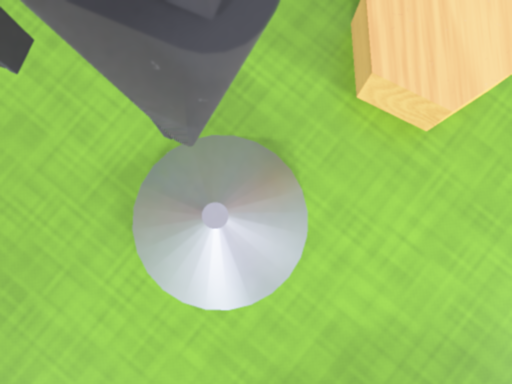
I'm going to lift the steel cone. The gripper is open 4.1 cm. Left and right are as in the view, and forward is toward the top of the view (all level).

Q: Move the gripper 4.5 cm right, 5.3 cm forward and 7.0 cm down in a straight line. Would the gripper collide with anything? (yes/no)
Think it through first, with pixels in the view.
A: Path of the gripper's tip: (98, 88) to (266, 9)
Height above the table: 9.8 cm to 2.7 cm
Nothing is in the way.
Answer: no
